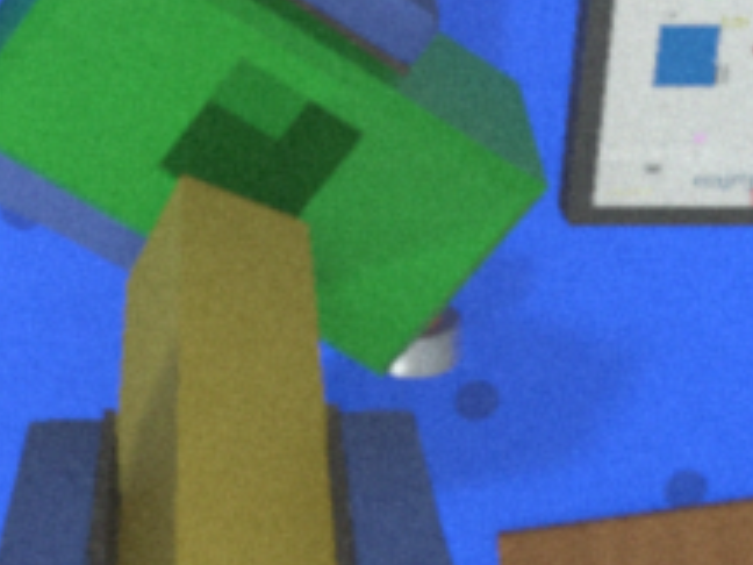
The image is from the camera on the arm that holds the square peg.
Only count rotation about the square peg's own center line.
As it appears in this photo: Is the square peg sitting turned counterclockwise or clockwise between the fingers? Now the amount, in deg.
Clockwise, 26.7°
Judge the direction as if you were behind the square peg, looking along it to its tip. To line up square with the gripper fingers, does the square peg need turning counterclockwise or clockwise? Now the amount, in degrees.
Counterclockwise, 26.7°
